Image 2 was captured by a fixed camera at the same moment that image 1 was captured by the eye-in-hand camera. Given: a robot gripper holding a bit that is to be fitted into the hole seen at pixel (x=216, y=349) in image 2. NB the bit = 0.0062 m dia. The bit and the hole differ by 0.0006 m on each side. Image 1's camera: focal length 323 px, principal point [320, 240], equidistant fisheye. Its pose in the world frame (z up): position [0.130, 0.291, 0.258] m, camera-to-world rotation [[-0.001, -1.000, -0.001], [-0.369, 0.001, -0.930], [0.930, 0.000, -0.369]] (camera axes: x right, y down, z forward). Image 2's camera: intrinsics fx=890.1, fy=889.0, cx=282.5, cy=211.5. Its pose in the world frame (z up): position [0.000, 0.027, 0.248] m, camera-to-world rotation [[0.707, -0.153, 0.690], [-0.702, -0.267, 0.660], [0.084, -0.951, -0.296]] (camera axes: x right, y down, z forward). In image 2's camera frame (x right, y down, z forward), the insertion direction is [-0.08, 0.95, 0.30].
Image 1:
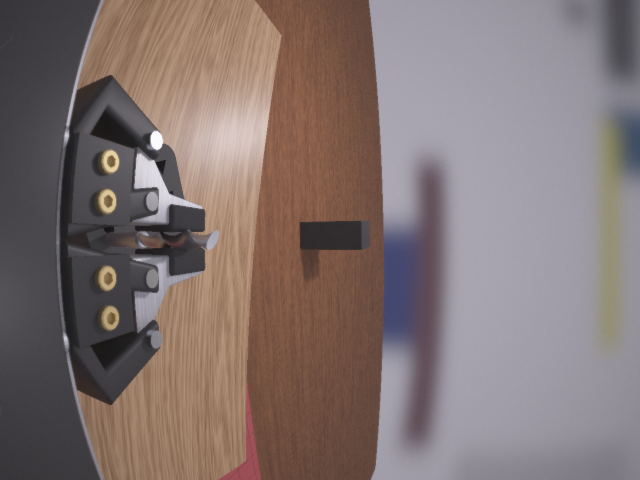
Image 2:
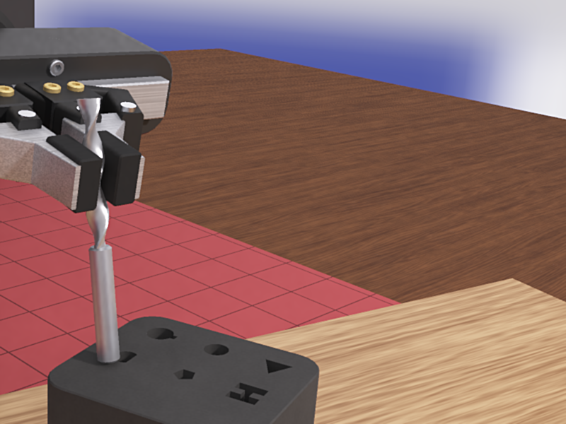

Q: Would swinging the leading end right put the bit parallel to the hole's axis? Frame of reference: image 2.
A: No
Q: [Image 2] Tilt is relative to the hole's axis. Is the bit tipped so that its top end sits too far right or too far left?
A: left
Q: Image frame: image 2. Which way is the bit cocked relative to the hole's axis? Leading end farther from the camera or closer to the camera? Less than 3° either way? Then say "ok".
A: Closer
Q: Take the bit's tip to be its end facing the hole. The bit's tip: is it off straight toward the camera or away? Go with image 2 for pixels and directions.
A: Toward, by 8°.
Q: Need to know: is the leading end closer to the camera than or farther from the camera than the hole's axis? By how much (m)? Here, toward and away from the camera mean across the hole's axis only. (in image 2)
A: Closer, 0.0103 m
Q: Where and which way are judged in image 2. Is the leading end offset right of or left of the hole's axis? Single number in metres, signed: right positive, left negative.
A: -0.0304
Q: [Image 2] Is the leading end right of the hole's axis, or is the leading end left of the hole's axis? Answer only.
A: Left
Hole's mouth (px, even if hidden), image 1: [132, 174]
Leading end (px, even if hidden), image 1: [110, 239]
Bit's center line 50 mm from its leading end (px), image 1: [167, 239]
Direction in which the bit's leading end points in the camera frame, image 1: [-0.85, 0.00, 0.52]
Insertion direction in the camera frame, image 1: [-0.93, 0.00, 0.37]
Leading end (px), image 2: [108, 360]
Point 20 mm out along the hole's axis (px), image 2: [220, 286]
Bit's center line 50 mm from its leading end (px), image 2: [95, 183]
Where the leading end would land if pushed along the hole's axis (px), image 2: [108, 363]
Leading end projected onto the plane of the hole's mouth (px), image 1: [110, 239]
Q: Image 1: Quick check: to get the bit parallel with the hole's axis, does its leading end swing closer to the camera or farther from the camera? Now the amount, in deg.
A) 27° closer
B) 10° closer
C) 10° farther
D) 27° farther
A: B
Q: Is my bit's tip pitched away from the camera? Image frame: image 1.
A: Yes.
